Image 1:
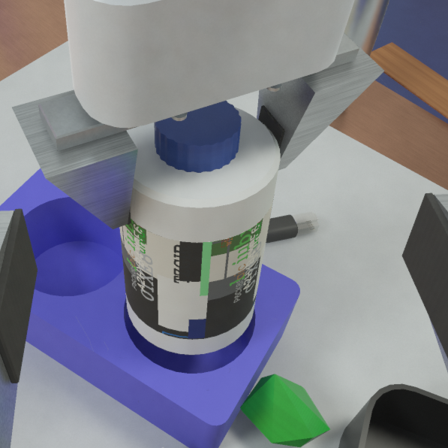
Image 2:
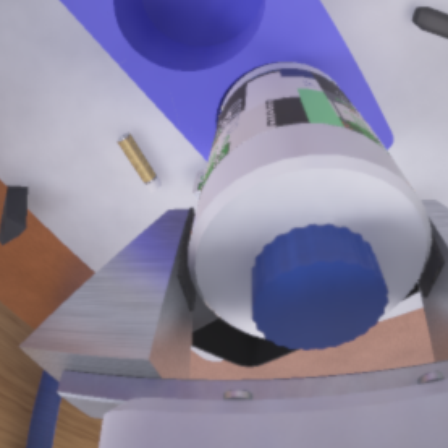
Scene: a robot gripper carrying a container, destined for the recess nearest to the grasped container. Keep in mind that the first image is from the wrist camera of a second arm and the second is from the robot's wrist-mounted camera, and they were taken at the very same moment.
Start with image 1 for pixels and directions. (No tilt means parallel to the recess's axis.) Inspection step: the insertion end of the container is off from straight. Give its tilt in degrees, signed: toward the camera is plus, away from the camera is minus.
6°
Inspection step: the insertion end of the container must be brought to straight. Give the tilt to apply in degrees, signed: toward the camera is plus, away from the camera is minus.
-6°
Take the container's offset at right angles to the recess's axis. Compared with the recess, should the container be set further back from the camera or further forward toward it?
Further forward
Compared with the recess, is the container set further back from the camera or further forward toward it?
Further back
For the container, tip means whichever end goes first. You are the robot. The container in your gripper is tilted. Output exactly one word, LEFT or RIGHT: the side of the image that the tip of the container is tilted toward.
RIGHT
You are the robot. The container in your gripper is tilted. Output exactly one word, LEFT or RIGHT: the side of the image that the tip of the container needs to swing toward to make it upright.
LEFT
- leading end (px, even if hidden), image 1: [190, 301]
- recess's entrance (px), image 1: [189, 311]
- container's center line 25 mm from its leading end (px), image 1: [191, 269]
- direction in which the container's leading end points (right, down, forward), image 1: [0.01, 0.69, 0.73]
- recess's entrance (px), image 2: [282, 125]
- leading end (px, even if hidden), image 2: [285, 125]
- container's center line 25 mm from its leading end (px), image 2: [290, 148]
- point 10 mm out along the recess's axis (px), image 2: [284, 135]
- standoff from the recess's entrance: 4.9 mm
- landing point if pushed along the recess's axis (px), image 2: [285, 121]
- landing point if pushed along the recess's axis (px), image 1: [189, 306]
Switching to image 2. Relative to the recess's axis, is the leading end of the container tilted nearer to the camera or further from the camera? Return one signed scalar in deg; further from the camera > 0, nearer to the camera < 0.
7
